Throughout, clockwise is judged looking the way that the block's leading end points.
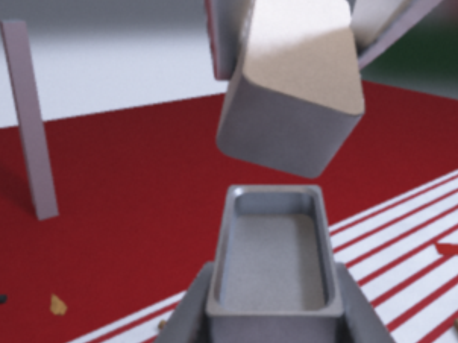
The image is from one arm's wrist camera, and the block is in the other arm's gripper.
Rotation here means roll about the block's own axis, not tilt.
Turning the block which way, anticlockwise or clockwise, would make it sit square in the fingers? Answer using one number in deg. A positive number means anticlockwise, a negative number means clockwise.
18

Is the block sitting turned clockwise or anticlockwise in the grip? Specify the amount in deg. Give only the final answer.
Clockwise, 18°
